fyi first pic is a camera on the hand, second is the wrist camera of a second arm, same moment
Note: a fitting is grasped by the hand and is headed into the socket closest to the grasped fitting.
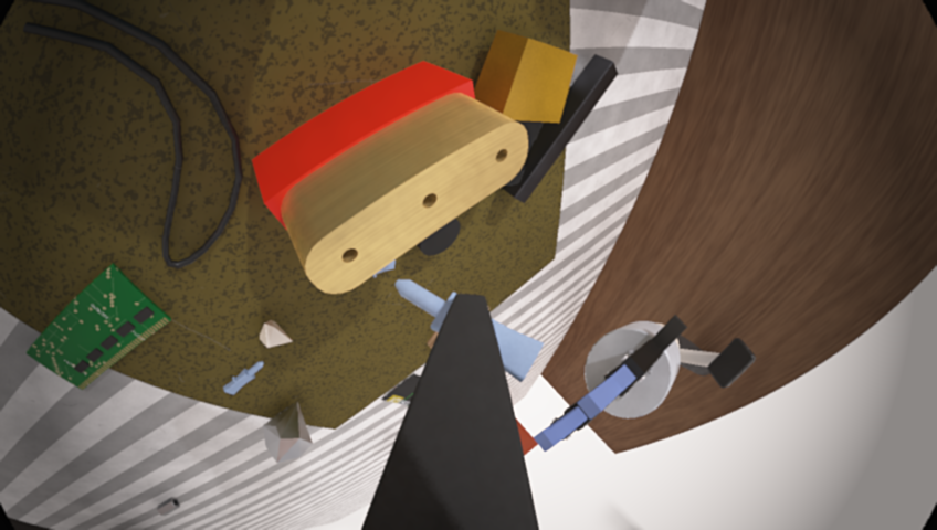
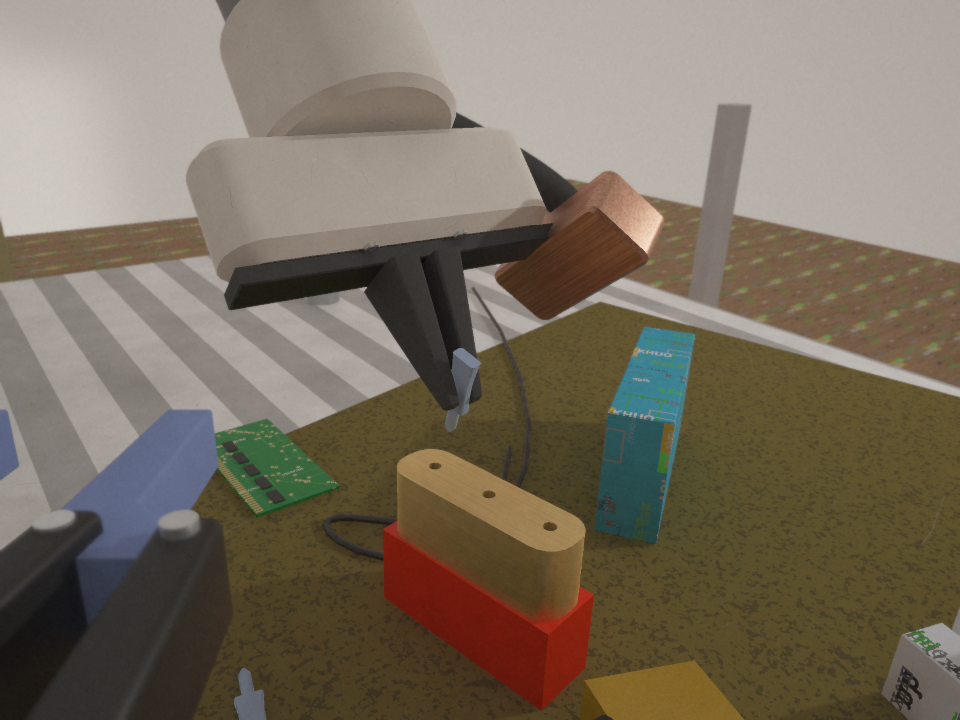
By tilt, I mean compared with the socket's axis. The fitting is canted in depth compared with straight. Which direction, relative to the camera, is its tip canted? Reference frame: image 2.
Away from the camera

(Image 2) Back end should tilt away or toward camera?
away

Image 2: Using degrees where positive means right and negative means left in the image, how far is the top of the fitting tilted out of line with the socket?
8°

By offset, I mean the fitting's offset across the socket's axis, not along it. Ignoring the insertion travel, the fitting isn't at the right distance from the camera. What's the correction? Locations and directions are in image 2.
Move it farther from the camera.

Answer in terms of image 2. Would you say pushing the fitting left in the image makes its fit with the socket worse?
No

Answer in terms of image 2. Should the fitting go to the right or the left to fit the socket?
It should go to the left.

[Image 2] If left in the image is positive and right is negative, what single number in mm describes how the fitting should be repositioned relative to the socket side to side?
+4.9 mm
